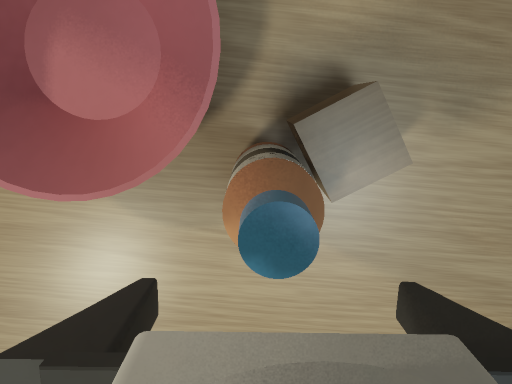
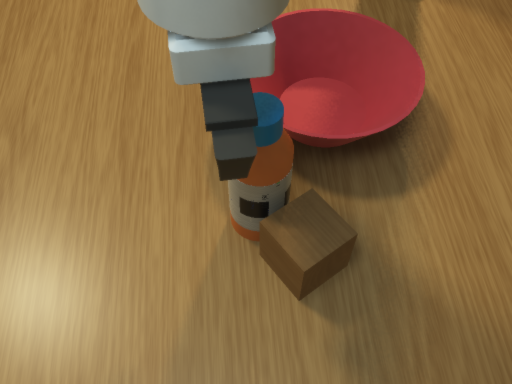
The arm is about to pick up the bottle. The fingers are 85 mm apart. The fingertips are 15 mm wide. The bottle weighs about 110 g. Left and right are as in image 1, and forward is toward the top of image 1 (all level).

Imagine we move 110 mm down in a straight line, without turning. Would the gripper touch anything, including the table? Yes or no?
Yes
